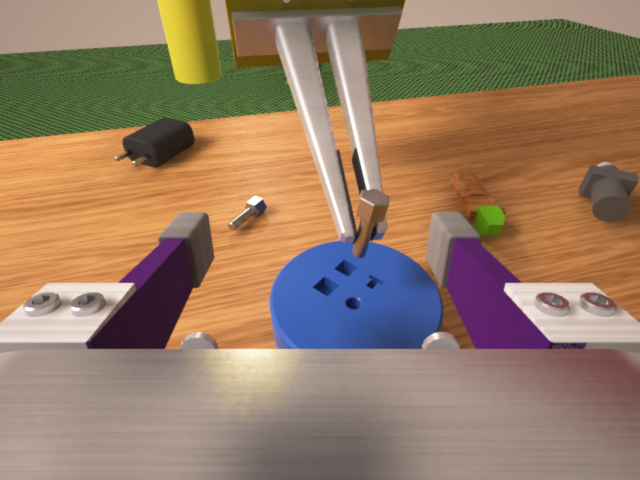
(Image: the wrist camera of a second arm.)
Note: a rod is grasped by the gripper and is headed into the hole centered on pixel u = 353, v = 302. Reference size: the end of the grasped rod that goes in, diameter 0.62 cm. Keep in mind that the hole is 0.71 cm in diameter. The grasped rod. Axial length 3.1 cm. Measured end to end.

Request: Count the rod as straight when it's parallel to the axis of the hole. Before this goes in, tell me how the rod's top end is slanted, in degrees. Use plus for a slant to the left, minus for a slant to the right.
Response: -9°

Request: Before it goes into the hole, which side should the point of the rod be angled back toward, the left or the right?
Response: It should be angled back toward the right.

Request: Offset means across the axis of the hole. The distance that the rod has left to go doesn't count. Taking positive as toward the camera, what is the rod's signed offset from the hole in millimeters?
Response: -7.0 mm

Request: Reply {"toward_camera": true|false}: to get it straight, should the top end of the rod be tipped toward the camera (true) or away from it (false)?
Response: {"toward_camera": true}

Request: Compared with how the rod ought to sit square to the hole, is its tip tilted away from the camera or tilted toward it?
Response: Toward it
